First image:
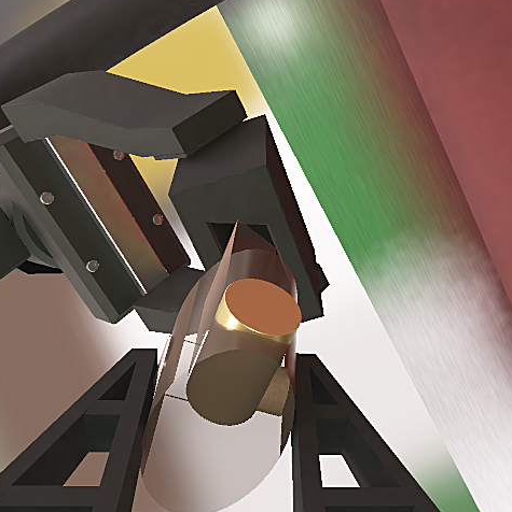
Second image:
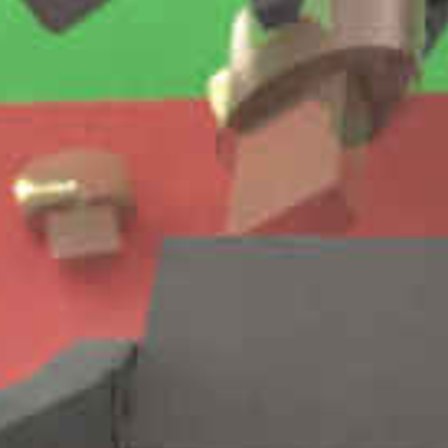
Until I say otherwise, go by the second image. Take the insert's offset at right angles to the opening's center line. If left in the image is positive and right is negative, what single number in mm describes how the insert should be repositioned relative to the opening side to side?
-7.4 mm
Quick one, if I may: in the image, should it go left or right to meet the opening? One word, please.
right
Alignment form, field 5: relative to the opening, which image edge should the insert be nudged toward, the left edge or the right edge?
Right edge
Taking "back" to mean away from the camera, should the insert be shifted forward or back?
forward
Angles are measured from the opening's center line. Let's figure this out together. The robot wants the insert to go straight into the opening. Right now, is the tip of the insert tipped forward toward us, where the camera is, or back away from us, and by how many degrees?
Back away from us, 4 degrees.
